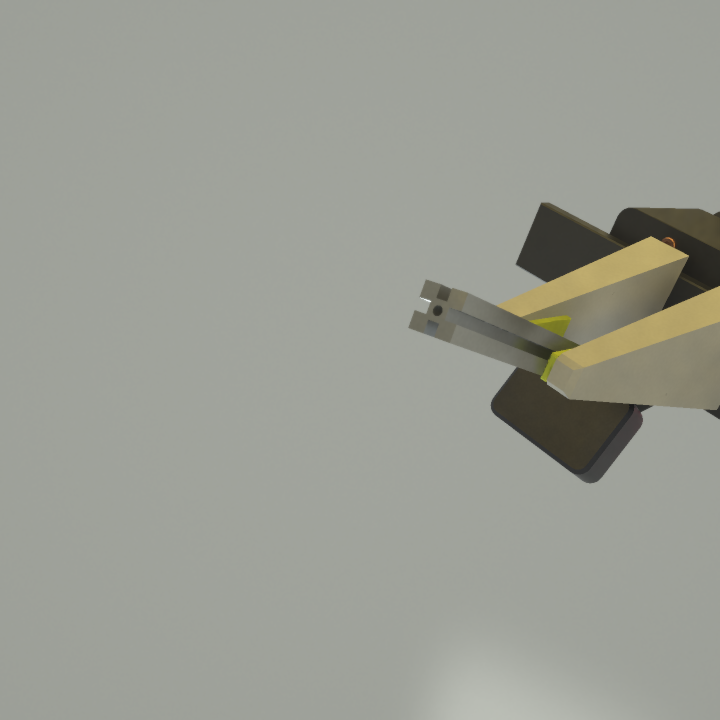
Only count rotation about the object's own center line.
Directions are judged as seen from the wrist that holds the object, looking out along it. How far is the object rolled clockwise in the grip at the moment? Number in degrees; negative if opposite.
13
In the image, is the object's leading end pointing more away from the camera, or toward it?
Toward
